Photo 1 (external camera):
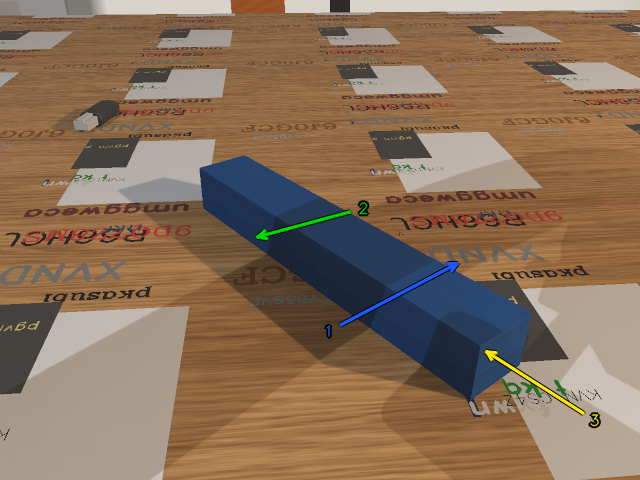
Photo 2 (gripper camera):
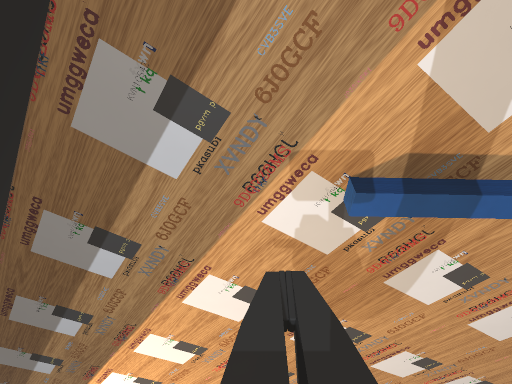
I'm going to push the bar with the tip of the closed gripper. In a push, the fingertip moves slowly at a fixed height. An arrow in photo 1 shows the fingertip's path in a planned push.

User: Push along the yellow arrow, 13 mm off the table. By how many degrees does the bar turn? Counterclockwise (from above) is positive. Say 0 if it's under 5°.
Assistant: 0
